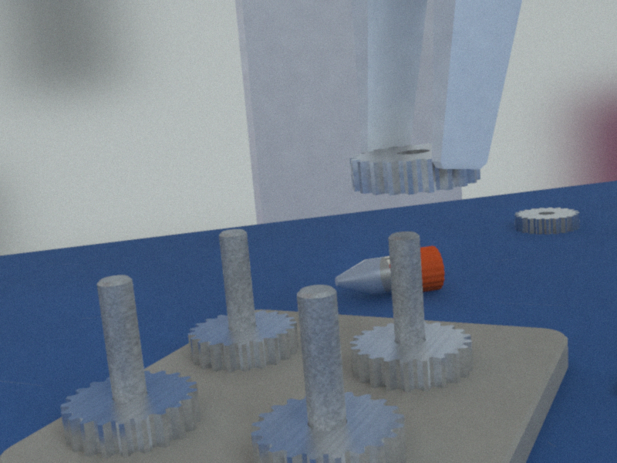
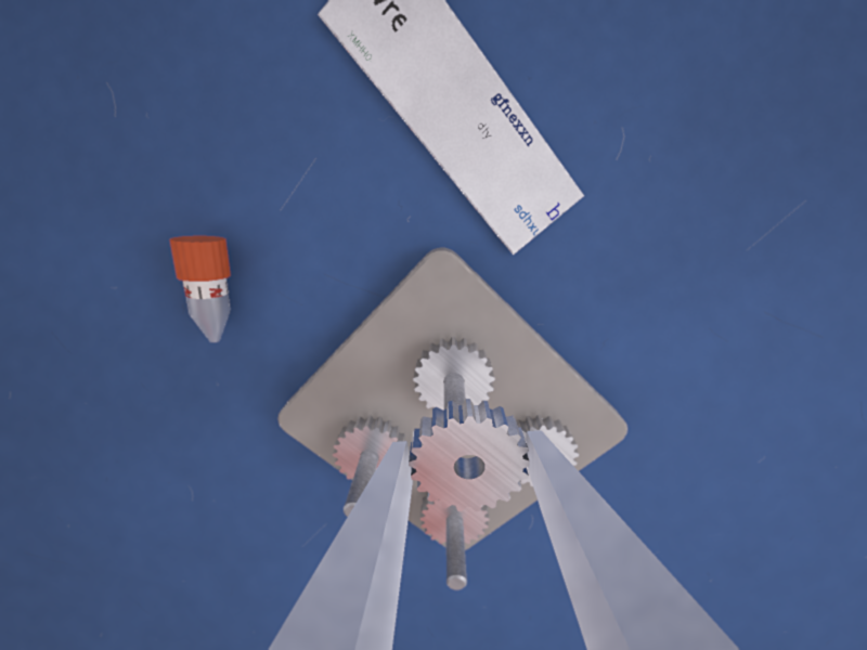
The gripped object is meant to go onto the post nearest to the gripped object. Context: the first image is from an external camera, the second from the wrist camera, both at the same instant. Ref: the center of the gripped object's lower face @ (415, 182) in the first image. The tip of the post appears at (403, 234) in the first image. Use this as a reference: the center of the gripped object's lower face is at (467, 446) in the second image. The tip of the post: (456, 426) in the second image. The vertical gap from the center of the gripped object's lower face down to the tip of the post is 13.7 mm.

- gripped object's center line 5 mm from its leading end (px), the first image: (414, 163)
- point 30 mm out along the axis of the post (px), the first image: (396, 120)
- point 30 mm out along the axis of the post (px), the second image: (459, 499)
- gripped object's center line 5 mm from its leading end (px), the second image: (468, 458)
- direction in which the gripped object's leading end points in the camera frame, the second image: [0.02, -0.37, 0.93]
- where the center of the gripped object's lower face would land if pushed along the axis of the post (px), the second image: (464, 418)
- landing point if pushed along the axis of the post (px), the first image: (418, 234)

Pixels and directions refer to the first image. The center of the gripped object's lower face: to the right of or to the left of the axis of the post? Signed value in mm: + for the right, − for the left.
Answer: 3.9

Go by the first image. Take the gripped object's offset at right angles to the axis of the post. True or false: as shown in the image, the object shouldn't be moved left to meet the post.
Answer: False

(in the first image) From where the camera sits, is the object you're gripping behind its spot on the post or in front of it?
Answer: In front

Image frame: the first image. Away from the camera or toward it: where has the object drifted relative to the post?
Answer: Toward it

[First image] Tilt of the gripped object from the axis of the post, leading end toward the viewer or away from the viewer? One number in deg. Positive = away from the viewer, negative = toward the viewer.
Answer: 1

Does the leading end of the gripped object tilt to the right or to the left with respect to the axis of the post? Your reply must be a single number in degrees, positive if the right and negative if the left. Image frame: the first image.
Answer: 1

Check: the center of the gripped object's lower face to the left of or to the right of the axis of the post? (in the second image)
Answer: right

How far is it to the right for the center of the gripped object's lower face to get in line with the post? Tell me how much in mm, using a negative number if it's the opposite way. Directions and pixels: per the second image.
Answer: -3.1

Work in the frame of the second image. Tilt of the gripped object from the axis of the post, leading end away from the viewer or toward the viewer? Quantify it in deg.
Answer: toward, 2 deg

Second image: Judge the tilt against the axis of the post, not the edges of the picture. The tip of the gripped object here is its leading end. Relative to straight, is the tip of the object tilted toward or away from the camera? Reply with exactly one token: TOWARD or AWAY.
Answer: TOWARD
